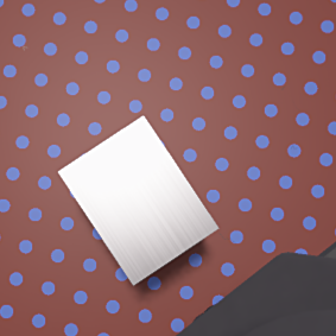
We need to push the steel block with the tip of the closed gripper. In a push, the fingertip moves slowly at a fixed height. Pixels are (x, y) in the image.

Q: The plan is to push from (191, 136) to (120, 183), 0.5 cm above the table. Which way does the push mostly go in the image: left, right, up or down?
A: left

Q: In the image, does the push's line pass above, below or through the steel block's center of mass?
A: Above it

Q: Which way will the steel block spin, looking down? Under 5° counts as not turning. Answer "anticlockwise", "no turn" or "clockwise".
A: anticlockwise
